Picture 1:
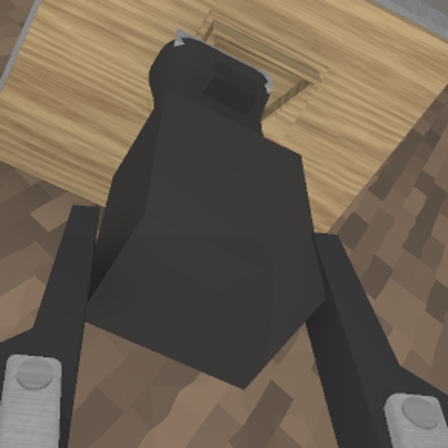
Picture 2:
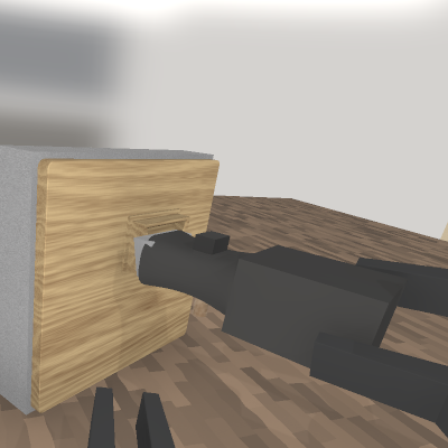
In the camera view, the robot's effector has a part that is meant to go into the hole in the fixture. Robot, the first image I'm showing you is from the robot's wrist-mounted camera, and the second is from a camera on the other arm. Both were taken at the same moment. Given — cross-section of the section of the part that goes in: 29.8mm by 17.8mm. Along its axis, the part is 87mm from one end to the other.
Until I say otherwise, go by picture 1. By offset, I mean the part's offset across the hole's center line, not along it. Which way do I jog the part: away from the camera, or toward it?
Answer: away
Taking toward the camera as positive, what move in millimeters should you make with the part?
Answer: -4.4 mm
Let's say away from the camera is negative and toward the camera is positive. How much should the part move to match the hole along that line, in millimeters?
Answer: -4.4 mm
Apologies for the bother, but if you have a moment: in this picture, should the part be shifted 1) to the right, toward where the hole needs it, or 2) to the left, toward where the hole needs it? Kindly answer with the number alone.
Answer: 1
